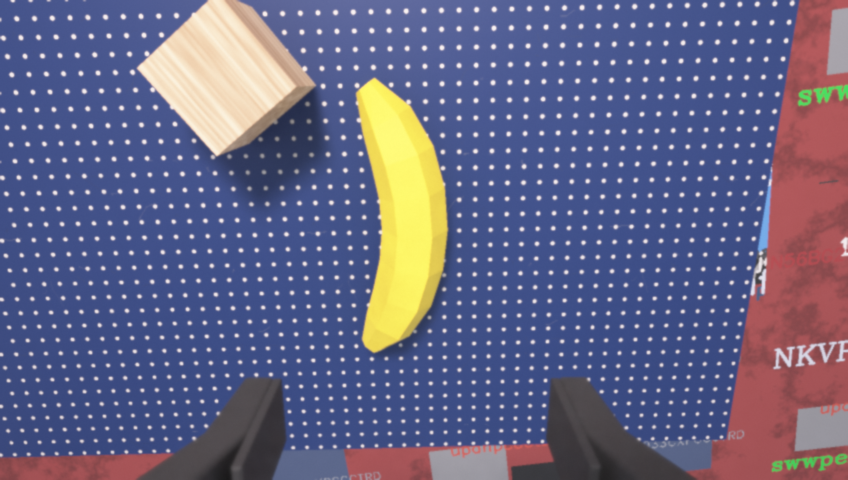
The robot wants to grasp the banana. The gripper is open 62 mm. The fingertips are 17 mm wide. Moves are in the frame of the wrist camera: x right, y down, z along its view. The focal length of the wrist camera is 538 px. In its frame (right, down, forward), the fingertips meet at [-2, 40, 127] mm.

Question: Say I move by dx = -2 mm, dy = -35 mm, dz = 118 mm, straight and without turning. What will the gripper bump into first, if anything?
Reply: Nothing

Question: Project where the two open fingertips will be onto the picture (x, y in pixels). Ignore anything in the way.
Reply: [348, 249] and [484, 249]

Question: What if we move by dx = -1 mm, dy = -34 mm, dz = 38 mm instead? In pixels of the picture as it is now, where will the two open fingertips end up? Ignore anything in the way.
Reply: [313, 259] and [515, 259]

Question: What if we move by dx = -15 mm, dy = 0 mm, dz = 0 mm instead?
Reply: [222, 409] and [485, 408]

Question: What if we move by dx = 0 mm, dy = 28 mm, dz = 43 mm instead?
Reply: [320, 453] and [516, 453]
